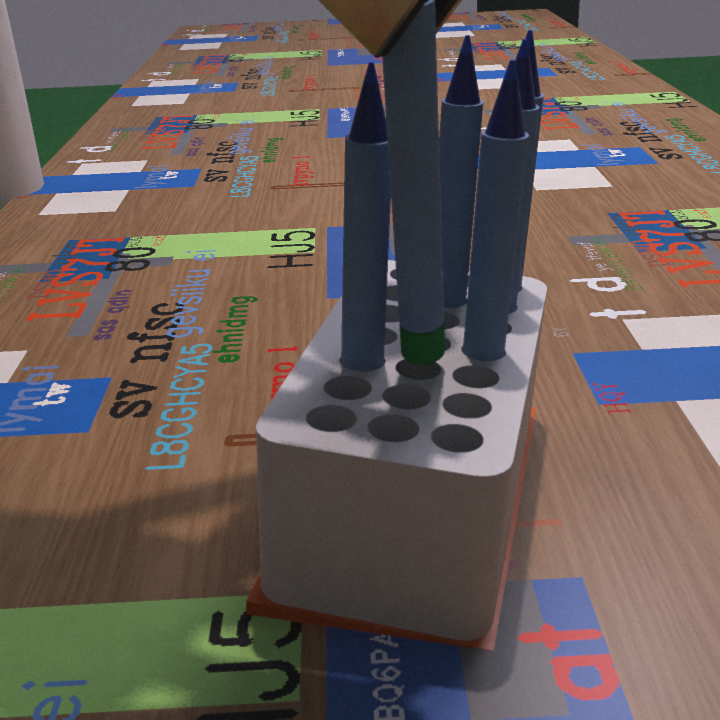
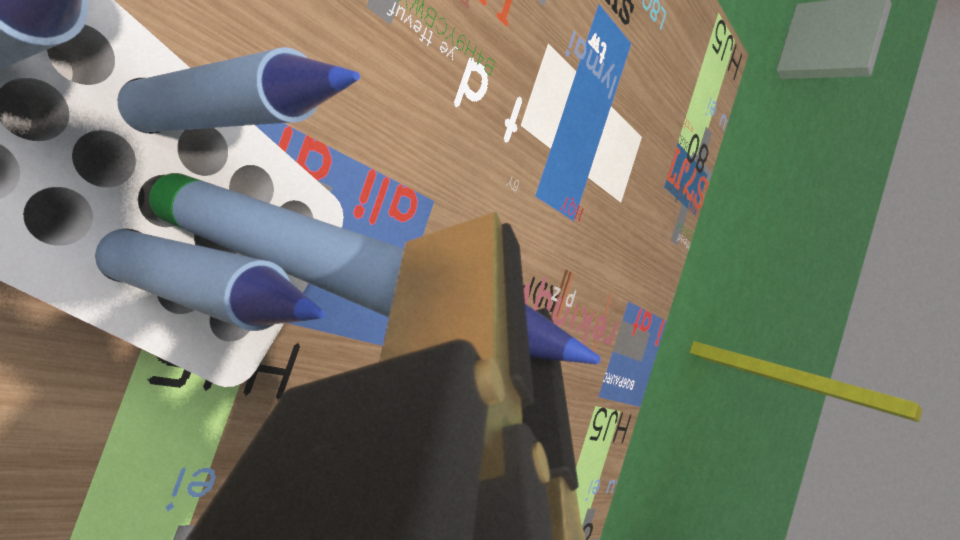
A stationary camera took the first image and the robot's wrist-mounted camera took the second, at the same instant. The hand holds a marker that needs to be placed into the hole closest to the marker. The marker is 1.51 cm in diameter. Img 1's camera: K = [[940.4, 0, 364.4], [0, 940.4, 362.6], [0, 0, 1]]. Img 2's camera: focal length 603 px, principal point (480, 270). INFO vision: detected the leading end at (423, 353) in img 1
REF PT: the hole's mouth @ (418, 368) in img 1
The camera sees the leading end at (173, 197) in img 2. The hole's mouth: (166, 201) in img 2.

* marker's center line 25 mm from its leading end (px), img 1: (420, 292)
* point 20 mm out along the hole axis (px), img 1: (421, 316)
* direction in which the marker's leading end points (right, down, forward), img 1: [0.07, 0.79, 0.61]
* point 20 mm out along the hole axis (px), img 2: (194, 204)
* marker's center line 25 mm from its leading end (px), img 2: (219, 215)
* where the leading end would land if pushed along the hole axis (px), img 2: (165, 196)
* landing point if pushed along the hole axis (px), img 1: (422, 367)

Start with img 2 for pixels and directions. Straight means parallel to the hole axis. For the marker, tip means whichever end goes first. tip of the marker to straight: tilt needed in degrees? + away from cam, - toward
+7°

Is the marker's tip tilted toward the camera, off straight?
Yes.

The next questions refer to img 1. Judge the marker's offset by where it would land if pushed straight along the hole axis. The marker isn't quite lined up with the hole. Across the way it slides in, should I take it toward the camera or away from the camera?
toward

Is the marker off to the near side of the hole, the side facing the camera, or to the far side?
far
